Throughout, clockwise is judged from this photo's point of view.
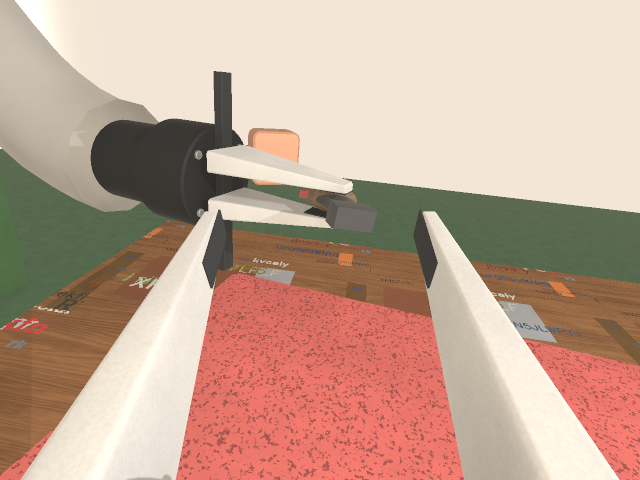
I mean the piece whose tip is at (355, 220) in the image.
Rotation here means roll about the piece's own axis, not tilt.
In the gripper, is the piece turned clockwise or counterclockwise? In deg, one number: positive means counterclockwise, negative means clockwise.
-8
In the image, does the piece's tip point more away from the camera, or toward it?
Toward
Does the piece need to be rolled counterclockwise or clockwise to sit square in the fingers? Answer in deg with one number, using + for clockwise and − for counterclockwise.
-8
